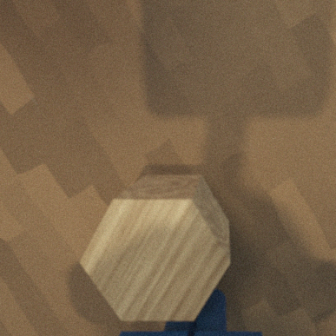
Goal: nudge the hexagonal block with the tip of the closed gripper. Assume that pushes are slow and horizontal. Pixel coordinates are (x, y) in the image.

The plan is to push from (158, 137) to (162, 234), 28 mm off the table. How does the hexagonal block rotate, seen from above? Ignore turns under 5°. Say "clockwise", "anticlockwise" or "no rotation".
no rotation
